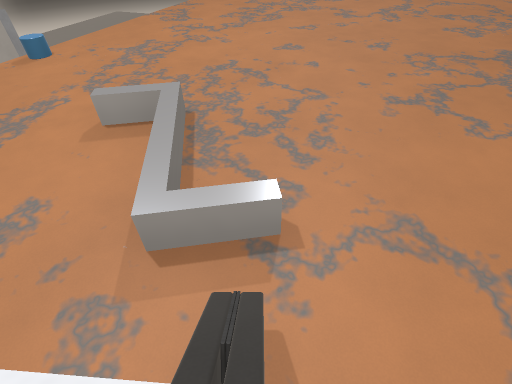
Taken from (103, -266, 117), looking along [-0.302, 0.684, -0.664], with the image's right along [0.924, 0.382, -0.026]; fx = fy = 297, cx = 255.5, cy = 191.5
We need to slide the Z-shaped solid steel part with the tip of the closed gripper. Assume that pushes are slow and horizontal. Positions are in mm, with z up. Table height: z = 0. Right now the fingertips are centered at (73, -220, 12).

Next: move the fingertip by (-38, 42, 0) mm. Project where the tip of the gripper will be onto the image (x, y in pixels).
(205, 208)

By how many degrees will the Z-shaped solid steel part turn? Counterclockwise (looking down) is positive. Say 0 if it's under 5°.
0
